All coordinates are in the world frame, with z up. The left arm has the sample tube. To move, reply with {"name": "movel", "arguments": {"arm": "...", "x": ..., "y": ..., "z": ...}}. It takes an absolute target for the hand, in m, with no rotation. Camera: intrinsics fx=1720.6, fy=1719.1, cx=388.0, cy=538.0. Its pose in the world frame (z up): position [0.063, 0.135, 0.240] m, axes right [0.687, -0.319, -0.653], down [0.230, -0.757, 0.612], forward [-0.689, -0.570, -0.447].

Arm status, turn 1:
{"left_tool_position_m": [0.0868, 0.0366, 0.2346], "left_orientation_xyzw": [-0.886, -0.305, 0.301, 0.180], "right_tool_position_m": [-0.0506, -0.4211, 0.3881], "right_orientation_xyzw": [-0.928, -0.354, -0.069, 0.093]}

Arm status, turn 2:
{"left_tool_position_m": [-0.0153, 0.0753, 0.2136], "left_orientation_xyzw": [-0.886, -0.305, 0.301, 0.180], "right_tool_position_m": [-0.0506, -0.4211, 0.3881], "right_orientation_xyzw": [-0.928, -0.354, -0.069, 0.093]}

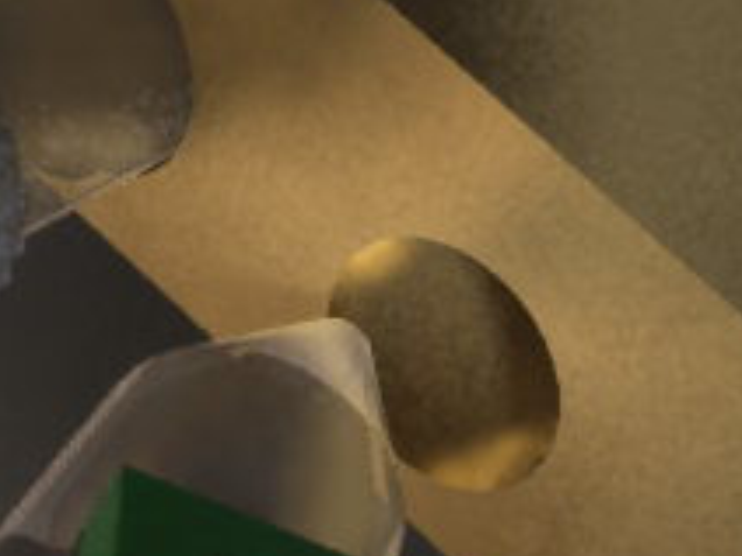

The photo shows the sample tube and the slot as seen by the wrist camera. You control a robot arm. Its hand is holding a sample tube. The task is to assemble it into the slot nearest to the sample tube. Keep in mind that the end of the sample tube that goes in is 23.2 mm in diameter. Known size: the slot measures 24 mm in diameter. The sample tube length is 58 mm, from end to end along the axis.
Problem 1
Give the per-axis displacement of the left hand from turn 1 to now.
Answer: [-0.1021, 0.0387, -0.0210]

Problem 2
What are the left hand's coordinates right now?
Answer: [-0.0153, 0.0753, 0.2136]

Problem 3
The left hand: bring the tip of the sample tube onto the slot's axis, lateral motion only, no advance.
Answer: {"name": "movel", "arguments": {"arm": "left", "x": -0.0143, "y": 0.0686, "z": 0.2146}}
